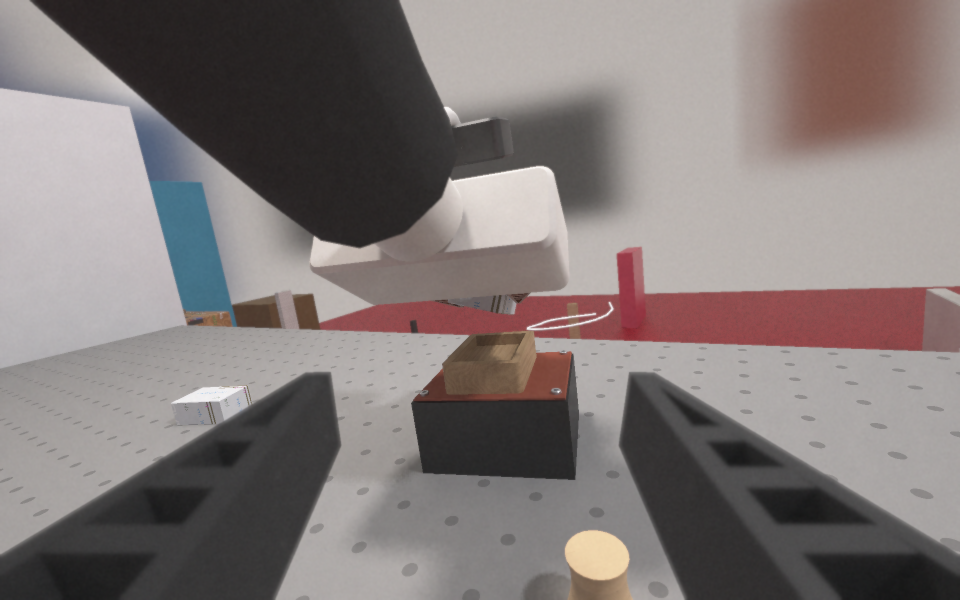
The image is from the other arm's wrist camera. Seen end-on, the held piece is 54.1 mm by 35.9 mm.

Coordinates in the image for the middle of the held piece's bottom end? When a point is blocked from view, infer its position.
(483, 309)

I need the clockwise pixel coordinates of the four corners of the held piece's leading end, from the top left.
(448, 302), (471, 305), (513, 314), (497, 313)

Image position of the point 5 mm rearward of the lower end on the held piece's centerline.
(484, 302)

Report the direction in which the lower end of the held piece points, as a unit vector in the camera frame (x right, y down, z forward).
[-0.20, 0.98, 0.01]

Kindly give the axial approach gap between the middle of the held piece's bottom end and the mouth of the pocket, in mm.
20.2 mm

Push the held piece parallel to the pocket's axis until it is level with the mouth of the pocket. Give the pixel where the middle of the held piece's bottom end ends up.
(486, 335)

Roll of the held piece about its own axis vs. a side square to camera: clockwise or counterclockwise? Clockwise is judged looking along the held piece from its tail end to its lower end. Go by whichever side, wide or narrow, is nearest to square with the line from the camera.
clockwise

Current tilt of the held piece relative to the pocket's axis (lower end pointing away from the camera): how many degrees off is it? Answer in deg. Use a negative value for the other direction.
-10

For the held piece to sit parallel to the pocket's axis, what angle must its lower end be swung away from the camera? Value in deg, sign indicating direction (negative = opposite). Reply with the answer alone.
10

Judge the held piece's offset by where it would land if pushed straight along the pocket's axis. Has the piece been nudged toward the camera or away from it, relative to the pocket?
Away from it

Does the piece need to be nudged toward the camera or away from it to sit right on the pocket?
Toward it

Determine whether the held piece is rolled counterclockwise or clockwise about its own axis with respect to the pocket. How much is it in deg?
clockwise, 1°

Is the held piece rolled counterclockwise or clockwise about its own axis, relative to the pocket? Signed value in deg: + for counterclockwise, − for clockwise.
-1
